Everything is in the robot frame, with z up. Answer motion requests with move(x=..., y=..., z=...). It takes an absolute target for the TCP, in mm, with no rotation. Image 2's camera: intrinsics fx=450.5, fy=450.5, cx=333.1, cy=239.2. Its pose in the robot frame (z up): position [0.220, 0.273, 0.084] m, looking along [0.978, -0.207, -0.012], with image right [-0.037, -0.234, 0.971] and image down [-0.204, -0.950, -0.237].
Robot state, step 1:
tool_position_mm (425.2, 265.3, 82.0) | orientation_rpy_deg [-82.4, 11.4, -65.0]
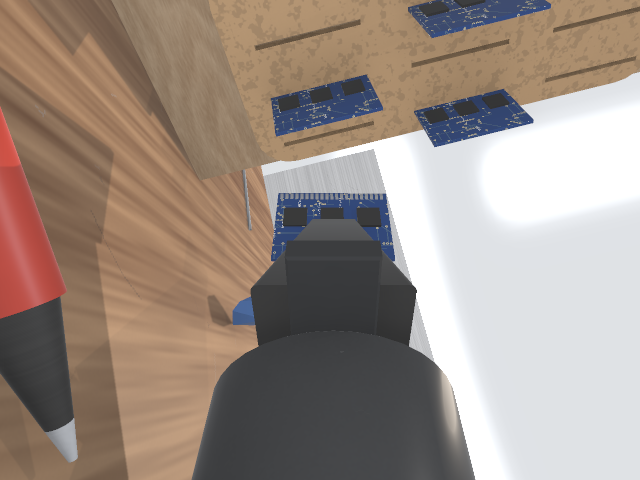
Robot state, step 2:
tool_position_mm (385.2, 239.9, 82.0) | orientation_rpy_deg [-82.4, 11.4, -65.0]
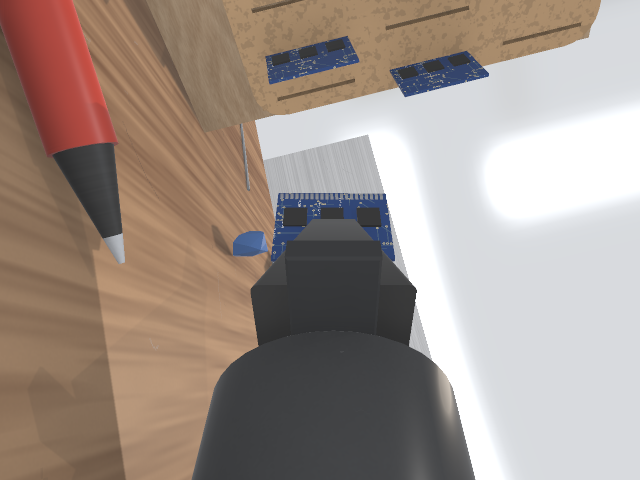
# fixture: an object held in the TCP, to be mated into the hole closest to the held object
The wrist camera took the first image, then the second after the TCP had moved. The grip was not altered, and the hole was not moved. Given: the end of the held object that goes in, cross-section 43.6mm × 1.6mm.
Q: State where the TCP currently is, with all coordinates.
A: (385.2, 239.9, 82.0)
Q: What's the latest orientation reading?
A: [-82.4, 11.4, -65.0]
